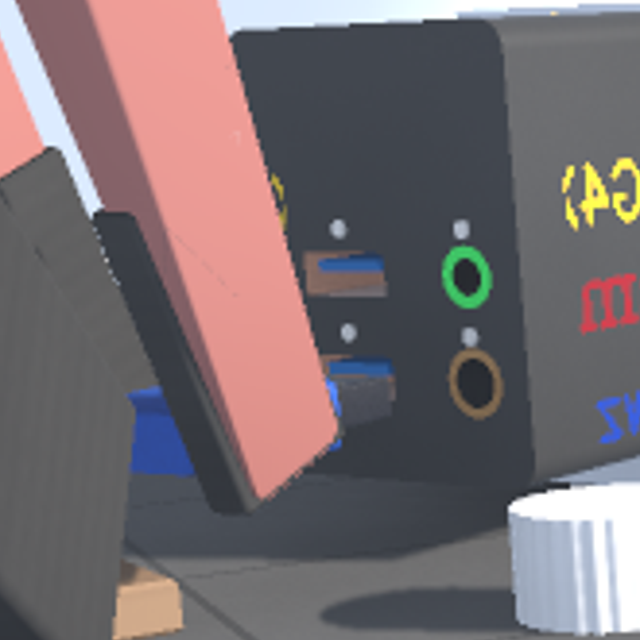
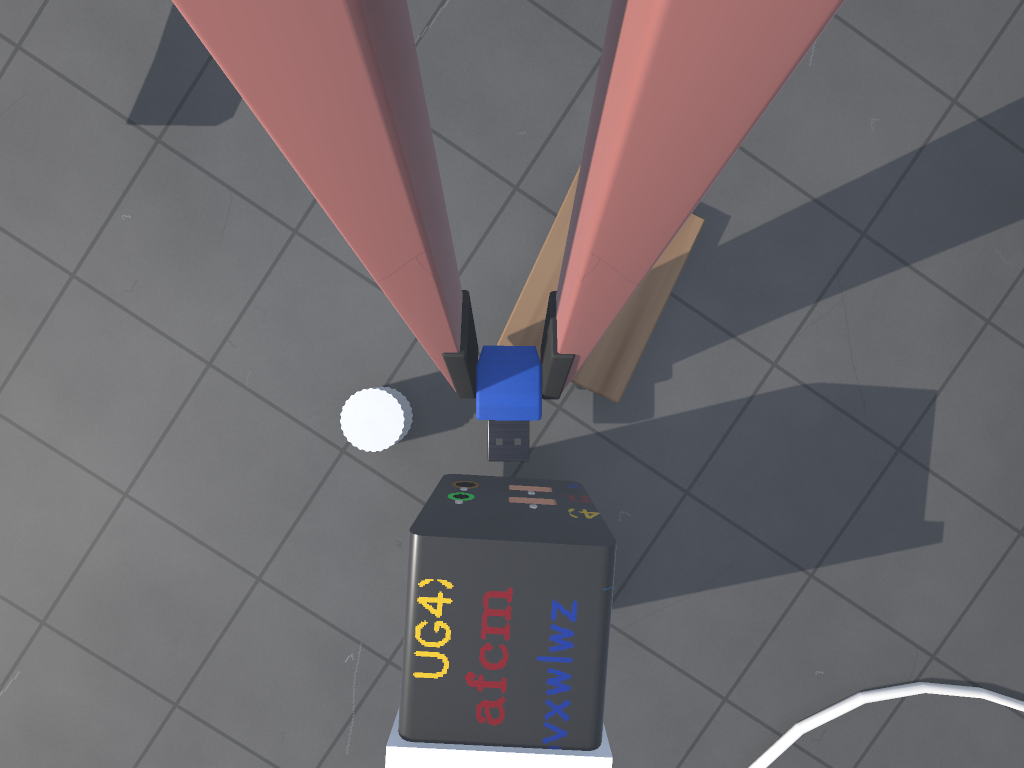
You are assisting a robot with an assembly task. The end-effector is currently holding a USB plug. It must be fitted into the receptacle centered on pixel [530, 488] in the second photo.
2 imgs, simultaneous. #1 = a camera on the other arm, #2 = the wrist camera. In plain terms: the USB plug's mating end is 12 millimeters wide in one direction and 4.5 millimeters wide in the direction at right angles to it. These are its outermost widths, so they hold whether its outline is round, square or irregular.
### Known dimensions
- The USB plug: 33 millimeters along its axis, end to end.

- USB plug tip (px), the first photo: (350, 394)
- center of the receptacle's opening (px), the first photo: (354, 377)
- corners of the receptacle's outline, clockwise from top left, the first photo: (313, 354), (391, 357), (395, 400), (317, 396)
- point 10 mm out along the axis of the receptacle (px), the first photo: (292, 389)
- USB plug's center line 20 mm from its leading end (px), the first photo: (225, 423)
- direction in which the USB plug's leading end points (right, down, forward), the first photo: [0.50, -0.23, 0.84]
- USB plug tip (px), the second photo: (508, 460)
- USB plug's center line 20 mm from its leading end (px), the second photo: (509, 391)
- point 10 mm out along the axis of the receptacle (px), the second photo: (532, 454)
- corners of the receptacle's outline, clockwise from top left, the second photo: (508, 484), (551, 487), (552, 492), (508, 489)
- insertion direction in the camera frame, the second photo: [-0.06, 1.00, 0.04]
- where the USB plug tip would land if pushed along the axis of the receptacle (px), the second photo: (506, 486)
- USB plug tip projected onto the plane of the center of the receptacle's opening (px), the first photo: (398, 384)
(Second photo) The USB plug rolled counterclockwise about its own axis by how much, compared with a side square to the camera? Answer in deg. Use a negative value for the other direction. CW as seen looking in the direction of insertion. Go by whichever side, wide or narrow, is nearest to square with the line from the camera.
0
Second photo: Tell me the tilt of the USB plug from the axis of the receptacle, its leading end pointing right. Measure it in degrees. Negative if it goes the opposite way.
3
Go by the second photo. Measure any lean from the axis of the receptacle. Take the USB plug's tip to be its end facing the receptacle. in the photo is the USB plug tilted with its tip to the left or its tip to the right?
right
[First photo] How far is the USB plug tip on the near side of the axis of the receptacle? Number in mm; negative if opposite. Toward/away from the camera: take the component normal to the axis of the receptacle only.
7
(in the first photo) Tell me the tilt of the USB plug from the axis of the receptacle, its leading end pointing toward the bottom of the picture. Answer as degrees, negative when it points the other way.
-1
